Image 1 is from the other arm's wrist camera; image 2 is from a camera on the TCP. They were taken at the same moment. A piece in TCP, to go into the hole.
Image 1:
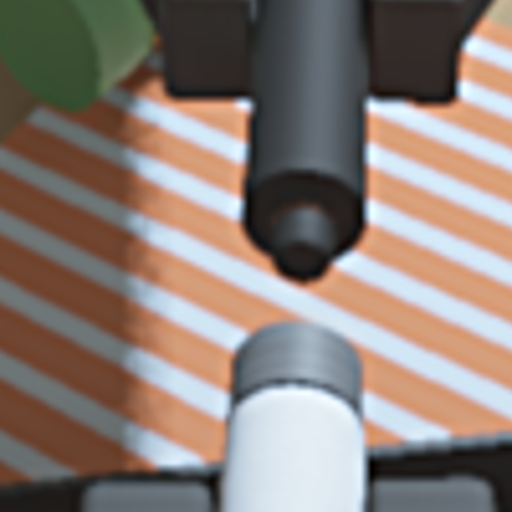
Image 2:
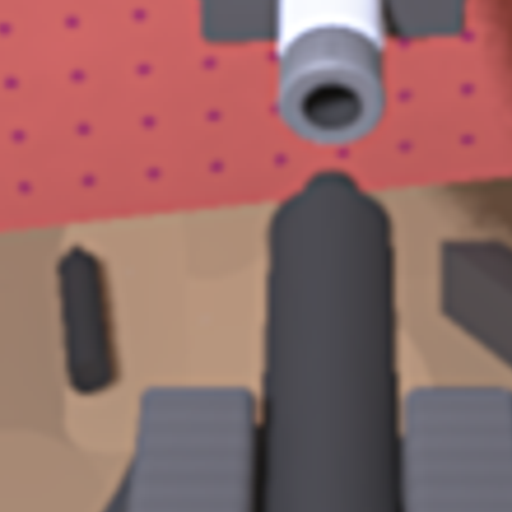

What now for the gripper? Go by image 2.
It's lined up and straight, so slide it straight in.
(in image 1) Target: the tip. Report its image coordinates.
(301, 263)
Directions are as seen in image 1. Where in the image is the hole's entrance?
(297, 365)
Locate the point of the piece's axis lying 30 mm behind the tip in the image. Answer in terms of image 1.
(311, 37)
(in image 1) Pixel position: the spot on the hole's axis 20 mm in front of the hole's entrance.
(304, 188)
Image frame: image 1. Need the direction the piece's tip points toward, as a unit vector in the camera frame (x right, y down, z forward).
[-0.05, 0.48, -0.88]
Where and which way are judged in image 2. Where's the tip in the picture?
(331, 189)
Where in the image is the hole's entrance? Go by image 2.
(331, 106)
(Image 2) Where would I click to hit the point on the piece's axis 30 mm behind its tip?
(330, 473)
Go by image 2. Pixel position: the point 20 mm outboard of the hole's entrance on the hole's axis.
(330, 264)
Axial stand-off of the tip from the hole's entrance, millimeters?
11 mm
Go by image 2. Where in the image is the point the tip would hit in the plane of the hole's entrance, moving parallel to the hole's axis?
(331, 106)
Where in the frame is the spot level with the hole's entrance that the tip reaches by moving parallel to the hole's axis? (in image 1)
(297, 365)
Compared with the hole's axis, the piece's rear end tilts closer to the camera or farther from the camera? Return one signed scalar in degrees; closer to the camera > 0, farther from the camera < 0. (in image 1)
0
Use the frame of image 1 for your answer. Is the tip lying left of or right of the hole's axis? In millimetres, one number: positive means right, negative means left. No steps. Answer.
0
